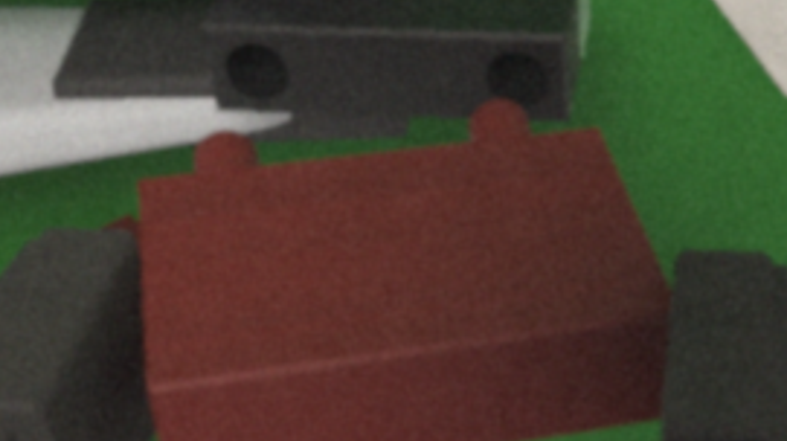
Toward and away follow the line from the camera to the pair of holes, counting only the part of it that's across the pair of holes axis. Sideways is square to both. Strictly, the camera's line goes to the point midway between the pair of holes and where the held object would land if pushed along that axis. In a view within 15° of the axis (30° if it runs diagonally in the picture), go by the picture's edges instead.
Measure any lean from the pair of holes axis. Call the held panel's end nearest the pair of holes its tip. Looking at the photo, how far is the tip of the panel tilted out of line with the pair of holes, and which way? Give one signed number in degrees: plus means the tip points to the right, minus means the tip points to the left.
-18°
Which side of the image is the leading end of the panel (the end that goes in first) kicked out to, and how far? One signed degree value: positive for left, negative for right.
18°
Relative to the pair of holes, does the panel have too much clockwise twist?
Yes.
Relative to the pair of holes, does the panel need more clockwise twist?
No.
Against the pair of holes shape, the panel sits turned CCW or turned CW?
CW
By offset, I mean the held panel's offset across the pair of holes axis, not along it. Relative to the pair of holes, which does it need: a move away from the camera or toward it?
toward
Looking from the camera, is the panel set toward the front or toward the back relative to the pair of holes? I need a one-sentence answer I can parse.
It is set toward the back.
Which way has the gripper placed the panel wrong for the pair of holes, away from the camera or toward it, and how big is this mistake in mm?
Away from the camera, 3.1 mm.
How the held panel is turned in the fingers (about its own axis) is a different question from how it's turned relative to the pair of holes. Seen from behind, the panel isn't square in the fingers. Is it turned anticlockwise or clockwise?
clockwise
